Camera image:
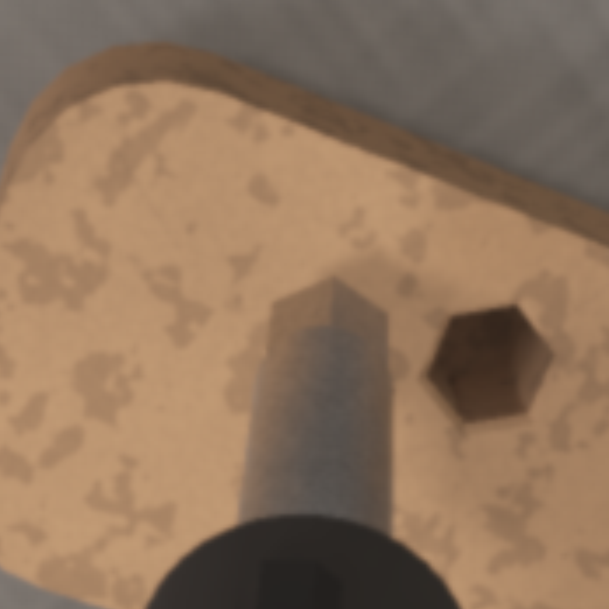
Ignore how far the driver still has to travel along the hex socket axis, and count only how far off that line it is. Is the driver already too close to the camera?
Yes
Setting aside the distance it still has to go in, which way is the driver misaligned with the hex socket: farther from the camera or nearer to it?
Nearer
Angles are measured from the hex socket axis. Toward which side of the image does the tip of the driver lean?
Right
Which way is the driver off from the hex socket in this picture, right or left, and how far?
Left, 10.7 mm
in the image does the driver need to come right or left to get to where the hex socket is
right
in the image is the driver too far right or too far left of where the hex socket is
too far left
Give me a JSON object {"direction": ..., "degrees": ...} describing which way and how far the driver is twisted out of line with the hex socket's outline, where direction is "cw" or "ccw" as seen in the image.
{"direction": "ccw", "degrees": 17}
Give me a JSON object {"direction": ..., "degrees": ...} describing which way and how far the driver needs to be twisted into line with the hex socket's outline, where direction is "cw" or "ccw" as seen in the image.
{"direction": "cw", "degrees": 17}
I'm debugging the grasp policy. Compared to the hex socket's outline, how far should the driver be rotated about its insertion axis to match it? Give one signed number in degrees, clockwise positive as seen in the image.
17°
